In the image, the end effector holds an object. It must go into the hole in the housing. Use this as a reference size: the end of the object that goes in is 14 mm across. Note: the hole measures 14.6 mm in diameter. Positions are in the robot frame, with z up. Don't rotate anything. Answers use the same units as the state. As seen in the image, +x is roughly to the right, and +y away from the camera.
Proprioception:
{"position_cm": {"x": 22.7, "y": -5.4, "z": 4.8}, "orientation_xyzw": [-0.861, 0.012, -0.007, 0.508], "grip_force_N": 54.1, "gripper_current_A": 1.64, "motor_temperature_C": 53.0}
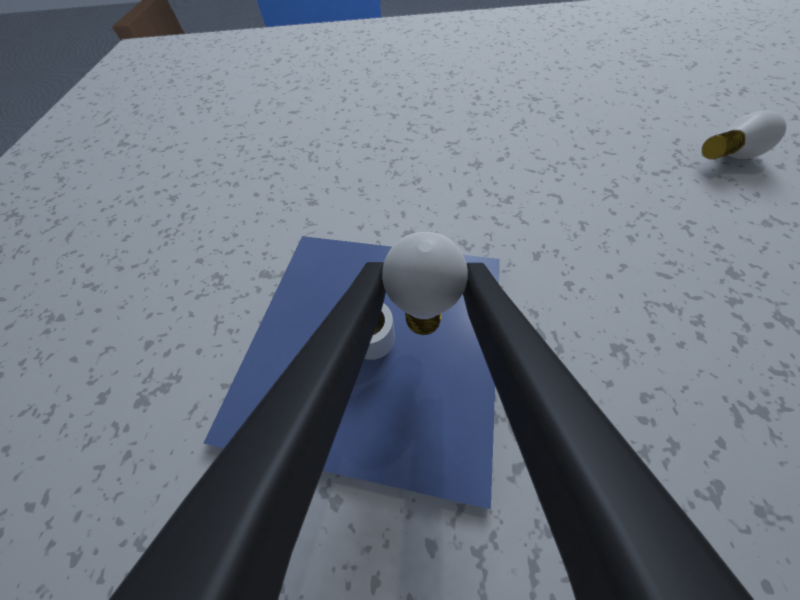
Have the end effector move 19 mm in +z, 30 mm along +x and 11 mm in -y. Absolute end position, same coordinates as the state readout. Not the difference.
{"x": 25.7, "y": -6.5, "z": 6.7}
